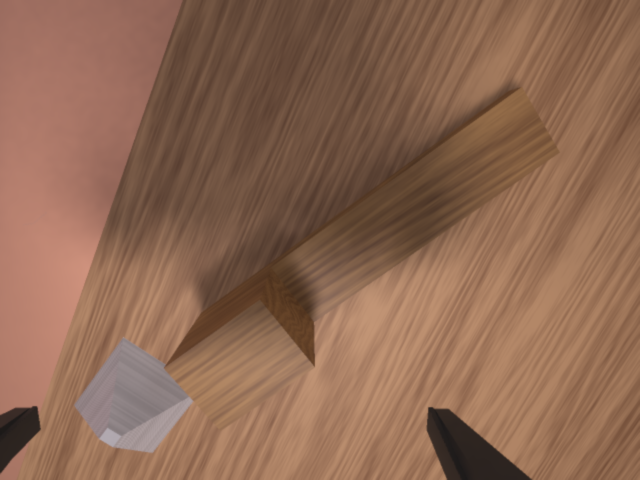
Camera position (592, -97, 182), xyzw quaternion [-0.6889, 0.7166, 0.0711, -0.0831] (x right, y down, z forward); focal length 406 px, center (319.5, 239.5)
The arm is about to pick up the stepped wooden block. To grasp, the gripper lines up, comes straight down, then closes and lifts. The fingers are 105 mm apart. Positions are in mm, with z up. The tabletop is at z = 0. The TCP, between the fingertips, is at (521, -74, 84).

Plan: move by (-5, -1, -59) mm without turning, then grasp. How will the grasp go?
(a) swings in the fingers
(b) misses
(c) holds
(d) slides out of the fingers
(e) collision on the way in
c
